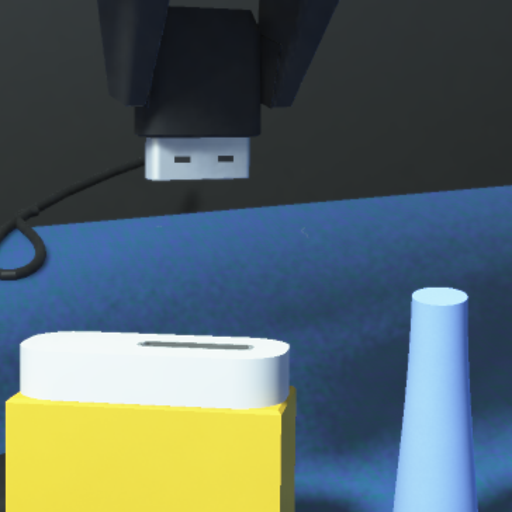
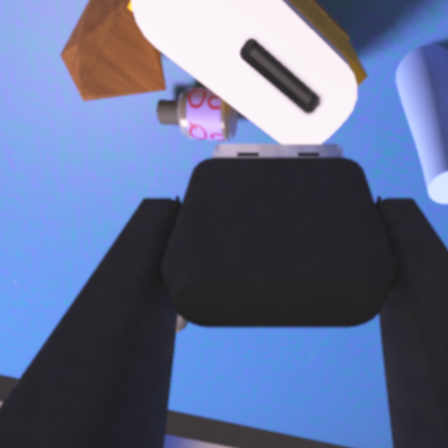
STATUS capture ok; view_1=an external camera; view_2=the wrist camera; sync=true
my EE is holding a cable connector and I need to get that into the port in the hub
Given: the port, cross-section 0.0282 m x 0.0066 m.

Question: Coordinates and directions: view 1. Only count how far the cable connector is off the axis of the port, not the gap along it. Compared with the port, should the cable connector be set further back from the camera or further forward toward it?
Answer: Further back
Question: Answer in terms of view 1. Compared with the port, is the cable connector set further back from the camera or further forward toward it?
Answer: Further forward
